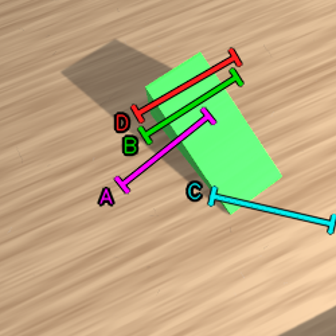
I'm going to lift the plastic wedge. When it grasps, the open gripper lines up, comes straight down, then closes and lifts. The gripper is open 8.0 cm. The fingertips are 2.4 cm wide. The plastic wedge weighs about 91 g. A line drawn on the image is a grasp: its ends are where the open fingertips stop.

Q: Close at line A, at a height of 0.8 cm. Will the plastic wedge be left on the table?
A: Yes
